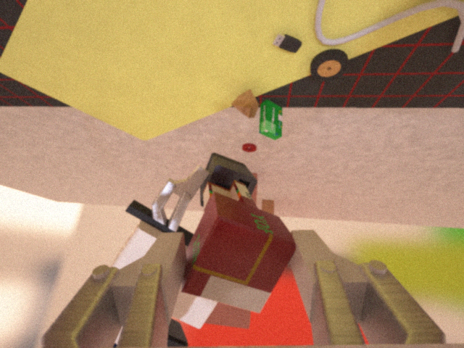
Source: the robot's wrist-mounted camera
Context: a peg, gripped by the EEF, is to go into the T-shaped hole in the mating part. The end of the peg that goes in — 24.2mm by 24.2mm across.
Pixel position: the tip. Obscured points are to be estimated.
x=221, y=192
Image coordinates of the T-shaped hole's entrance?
x=229, y=192
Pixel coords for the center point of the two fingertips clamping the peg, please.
x=237, y=247
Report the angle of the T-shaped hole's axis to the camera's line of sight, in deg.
22
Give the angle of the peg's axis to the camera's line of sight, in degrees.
21
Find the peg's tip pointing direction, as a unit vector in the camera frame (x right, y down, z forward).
[-0.13, -0.28, 0.95]
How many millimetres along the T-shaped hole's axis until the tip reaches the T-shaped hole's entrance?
12 mm
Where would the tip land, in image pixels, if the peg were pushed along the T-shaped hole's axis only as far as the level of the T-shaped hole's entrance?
x=219, y=186
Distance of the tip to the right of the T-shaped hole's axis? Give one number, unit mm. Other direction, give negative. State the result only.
-5
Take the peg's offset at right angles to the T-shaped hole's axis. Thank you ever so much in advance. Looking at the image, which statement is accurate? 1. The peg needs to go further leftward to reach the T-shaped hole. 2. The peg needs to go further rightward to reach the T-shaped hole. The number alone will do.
2
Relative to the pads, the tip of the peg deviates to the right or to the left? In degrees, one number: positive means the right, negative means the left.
-8
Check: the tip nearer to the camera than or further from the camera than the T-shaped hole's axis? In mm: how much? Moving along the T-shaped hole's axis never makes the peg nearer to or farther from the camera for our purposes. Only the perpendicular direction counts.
7 mm nearer
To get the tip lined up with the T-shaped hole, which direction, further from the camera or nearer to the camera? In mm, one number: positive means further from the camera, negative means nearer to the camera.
7
